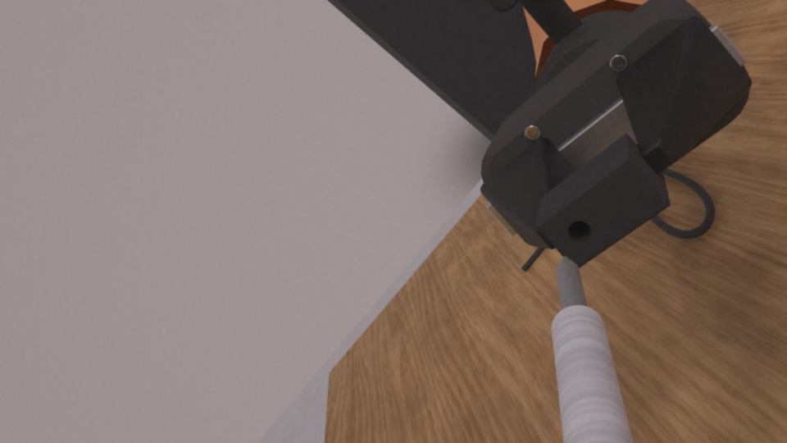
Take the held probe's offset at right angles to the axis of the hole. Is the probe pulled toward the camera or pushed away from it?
pulled

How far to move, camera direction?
1.5 mm away from the camera.

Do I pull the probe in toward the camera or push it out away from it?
Push it out away from the camera, 1.5 mm.

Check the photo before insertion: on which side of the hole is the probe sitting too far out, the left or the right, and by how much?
The left, 2.3 mm

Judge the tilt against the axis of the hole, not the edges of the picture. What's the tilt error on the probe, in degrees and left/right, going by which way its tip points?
7° left

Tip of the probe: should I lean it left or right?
Right.

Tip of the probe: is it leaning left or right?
Left.
